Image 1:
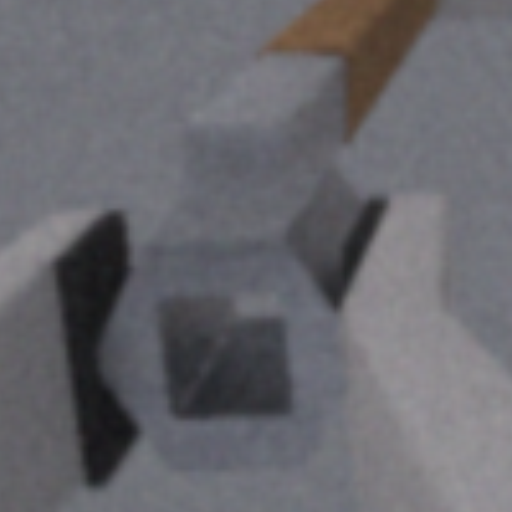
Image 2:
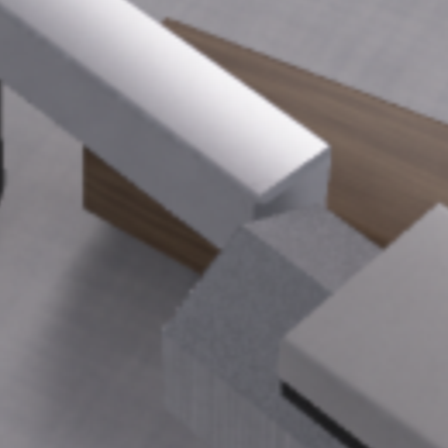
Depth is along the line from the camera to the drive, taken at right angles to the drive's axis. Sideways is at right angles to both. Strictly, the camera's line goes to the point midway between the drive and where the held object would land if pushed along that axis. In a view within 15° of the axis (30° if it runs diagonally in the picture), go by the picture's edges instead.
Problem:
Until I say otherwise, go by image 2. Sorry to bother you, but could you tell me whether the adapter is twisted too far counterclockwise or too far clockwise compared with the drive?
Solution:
Counterclockwise
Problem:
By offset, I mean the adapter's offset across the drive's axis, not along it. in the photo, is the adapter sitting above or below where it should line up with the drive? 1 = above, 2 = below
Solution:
2
